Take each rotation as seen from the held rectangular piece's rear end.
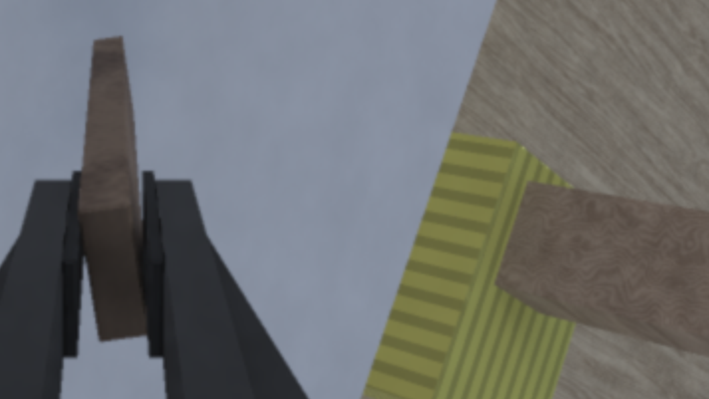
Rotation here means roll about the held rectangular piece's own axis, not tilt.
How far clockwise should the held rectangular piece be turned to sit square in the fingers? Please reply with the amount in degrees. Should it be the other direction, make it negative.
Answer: 8

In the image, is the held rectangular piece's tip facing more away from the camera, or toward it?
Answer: Away
